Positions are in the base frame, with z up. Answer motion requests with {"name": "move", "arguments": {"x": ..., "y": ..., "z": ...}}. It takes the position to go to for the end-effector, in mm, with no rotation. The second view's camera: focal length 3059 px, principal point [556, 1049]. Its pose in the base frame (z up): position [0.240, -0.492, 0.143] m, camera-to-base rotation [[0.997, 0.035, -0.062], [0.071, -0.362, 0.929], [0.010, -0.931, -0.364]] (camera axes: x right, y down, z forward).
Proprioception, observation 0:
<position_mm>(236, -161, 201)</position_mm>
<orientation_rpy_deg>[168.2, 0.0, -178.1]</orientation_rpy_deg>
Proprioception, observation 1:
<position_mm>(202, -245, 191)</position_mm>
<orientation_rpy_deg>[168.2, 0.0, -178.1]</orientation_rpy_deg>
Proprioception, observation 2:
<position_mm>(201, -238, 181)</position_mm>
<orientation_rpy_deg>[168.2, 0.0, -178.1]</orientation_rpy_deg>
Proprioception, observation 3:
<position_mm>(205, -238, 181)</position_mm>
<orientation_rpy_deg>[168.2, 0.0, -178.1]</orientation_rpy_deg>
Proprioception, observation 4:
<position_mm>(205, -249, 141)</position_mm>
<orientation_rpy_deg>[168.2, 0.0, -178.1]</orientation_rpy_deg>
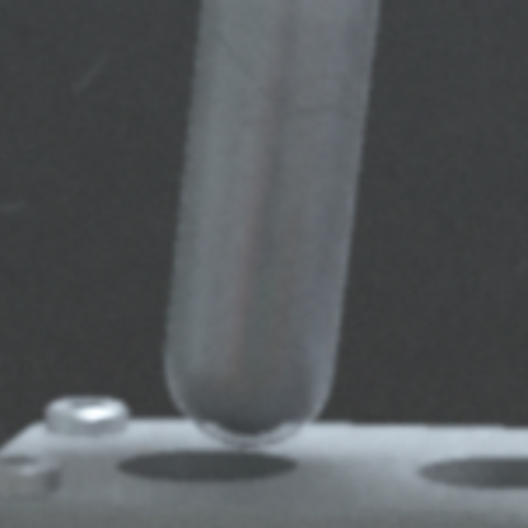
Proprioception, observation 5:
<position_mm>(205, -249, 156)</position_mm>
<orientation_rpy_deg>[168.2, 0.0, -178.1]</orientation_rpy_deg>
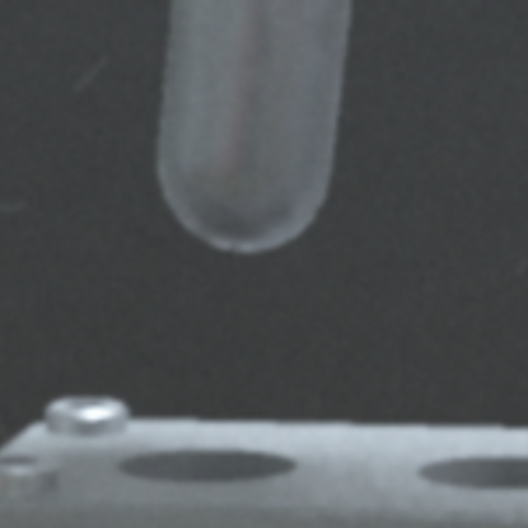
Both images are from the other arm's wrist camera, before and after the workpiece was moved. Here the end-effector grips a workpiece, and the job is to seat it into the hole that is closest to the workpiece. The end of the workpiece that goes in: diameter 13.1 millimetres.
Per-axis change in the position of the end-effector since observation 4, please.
(0, 0, 15)

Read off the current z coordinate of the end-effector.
156 mm

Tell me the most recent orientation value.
[168.2, 0.0, -178.1]
